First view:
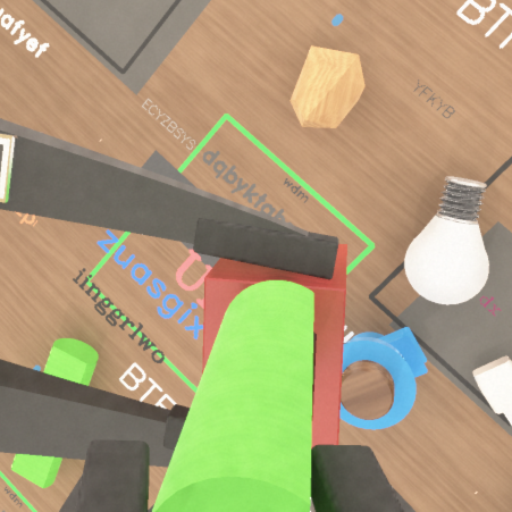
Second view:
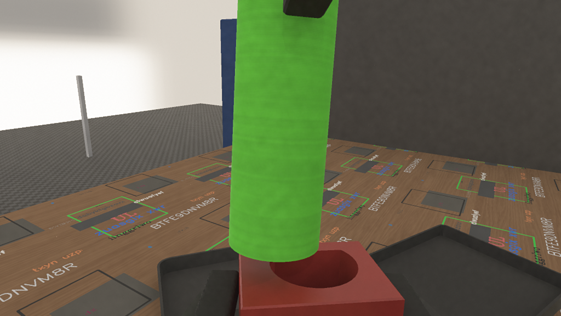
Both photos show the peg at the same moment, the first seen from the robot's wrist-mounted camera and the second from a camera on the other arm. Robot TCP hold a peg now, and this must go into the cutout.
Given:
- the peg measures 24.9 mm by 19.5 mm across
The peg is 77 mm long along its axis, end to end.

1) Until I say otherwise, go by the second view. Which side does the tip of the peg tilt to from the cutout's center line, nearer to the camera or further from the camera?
nearer
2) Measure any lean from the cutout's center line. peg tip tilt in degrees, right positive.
-2
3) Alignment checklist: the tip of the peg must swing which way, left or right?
right
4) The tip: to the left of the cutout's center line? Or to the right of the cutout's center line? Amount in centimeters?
1.1 cm left
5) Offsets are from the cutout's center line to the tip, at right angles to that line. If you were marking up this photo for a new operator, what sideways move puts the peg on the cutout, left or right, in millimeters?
Right, 11 mm
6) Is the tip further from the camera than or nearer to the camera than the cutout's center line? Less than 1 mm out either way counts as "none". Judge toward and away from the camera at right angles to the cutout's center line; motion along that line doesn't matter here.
nearer
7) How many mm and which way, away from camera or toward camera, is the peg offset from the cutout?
3 mm toward the camera.
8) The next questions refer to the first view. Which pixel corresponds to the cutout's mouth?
[282, 374]
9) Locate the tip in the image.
[278, 335]
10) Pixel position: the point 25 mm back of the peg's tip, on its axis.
[271, 383]
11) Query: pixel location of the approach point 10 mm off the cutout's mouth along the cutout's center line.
[277, 391]
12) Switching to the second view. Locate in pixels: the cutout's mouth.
[313, 263]
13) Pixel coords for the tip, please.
[273, 241]
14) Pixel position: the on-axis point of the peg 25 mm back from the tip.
[279, 152]
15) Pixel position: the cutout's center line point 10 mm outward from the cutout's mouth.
[314, 230]
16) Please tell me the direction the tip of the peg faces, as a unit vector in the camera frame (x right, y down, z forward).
[-0.06, 0.99, 0.16]
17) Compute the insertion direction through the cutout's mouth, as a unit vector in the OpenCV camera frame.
[-0.02, 0.98, 0.21]
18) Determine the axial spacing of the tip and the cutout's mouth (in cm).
0.7
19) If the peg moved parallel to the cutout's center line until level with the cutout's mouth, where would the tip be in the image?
[273, 265]
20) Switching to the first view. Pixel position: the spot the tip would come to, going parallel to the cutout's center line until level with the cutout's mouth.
[281, 325]
